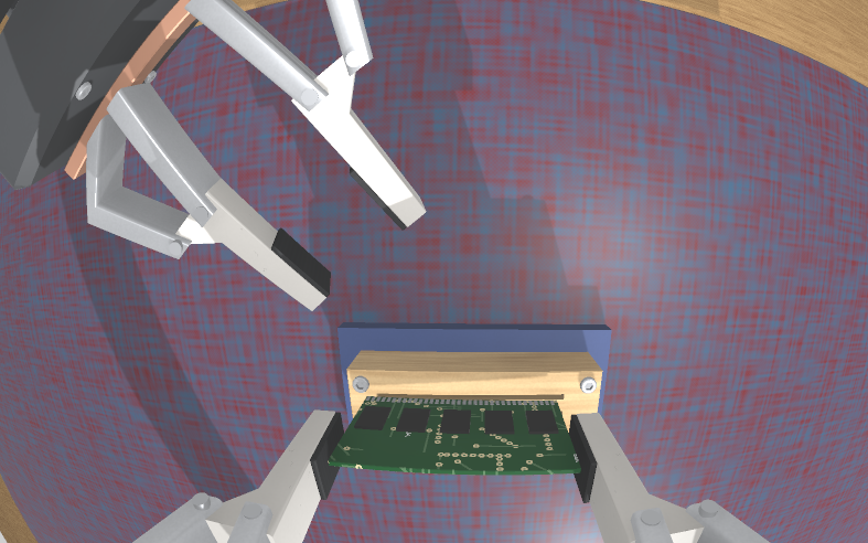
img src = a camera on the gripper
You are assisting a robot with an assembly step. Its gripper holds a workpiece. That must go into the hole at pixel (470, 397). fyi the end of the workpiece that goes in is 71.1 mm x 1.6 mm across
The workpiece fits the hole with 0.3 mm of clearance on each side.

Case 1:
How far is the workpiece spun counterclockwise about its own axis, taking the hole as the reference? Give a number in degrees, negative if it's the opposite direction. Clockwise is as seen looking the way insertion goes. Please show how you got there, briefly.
Across its leading end, its midline runs from (370, 397) to (552, 401)
Matched to the hole, that would run from (370, 397) to (552, 401)
So it's rolled about 0°
So: 0
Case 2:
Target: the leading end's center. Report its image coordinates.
(460, 401)
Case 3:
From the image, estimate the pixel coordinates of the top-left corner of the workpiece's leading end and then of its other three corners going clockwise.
(370, 396), (552, 400), (552, 403), (371, 399)
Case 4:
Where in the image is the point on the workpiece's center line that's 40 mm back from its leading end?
(452, 464)
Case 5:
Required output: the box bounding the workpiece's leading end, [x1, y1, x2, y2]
[370, 396, 552, 403]
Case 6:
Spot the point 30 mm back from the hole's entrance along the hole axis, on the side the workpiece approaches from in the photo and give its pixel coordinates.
(469, 440)
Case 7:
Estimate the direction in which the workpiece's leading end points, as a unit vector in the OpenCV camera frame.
[-0.04, -0.24, 0.97]
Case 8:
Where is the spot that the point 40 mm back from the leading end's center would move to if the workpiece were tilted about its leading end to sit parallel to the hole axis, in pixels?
(456, 465)
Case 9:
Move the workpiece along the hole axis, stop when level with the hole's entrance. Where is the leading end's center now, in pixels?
(460, 397)
